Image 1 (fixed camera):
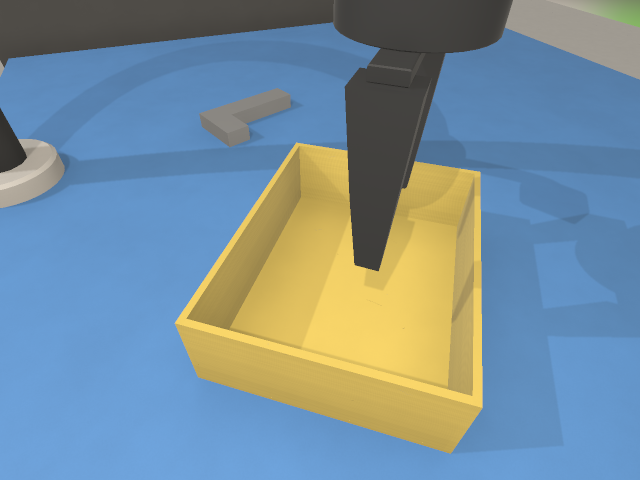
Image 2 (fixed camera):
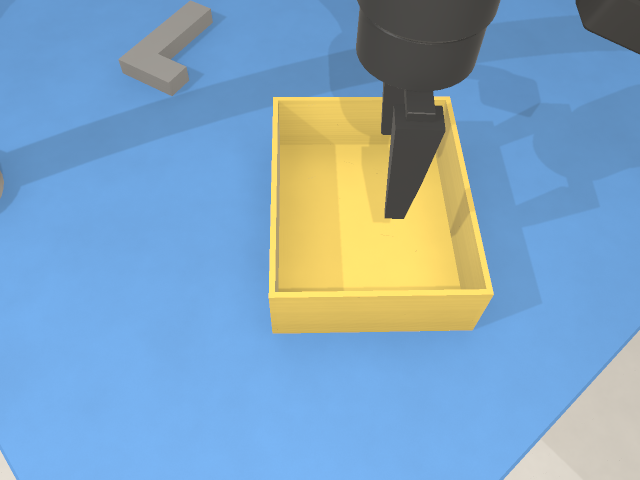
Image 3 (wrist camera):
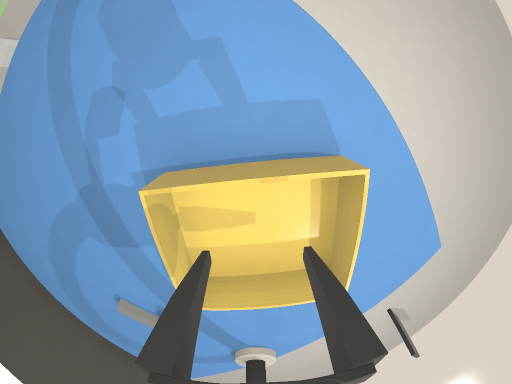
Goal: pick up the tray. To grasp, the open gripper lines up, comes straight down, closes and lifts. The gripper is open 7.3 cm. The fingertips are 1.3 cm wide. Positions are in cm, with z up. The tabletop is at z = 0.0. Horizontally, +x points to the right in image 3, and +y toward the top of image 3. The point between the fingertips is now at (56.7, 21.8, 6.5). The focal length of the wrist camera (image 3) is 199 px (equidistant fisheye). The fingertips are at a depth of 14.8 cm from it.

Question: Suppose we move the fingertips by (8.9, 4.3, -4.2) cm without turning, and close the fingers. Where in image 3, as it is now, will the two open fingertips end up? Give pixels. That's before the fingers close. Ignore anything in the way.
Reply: (314, 185) and (379, 183)

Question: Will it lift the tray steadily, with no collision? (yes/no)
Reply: yes

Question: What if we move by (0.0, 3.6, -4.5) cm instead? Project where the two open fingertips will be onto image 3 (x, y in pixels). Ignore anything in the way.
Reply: (215, 192) and (295, 189)

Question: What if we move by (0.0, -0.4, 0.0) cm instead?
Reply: (211, 259) and (302, 256)

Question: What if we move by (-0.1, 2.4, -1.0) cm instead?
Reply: (207, 222) and (302, 219)

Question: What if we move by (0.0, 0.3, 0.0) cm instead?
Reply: (210, 253) and (303, 249)

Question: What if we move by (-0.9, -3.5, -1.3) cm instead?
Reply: (208, 275) and (286, 273)

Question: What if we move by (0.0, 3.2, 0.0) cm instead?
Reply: (205, 220) and (308, 216)

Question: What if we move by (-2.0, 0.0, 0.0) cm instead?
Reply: (186, 254) and (278, 253)
